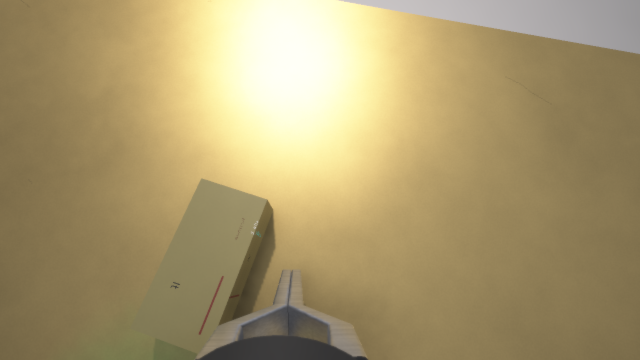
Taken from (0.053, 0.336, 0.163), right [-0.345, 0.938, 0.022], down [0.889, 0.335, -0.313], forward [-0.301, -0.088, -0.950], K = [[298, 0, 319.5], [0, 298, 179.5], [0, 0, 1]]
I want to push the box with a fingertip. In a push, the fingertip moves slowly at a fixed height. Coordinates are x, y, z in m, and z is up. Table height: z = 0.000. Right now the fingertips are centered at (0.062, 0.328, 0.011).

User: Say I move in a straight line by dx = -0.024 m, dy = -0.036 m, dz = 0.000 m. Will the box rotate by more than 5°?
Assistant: Yes.
